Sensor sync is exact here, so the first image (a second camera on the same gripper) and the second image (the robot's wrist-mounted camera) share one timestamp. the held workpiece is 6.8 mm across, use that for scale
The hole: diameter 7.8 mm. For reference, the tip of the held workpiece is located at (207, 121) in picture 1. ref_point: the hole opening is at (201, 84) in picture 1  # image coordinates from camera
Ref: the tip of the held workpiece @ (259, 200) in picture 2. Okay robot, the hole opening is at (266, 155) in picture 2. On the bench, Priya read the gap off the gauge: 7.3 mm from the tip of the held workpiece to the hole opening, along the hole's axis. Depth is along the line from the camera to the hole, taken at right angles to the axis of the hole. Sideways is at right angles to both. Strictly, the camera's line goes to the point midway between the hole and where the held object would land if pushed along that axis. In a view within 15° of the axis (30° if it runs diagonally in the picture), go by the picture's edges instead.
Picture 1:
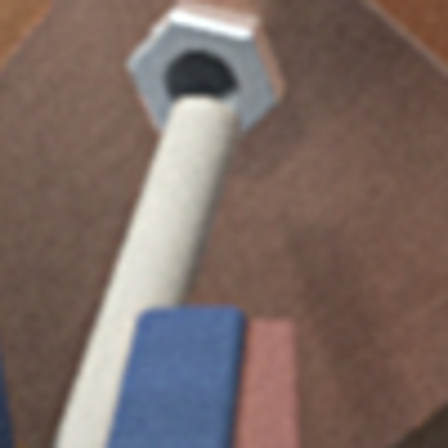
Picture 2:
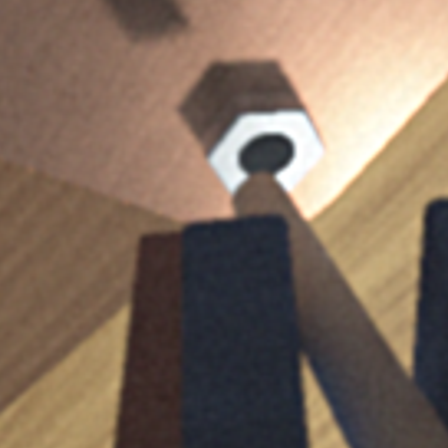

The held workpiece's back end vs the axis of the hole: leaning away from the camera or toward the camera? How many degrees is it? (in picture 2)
22° toward

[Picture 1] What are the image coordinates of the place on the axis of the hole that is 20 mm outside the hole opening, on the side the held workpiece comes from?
(138, 188)

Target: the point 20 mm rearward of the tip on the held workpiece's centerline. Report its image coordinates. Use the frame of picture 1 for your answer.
(147, 304)

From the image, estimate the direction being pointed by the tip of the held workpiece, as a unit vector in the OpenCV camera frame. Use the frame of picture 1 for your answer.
[0.18, -0.75, 0.63]

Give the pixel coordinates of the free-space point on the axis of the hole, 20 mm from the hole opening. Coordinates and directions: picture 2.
(308, 273)

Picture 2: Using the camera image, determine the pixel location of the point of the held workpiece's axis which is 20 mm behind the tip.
(299, 271)

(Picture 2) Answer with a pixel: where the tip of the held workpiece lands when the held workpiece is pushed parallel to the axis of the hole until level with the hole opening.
(246, 159)

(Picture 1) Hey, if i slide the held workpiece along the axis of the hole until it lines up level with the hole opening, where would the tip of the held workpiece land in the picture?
(226, 86)
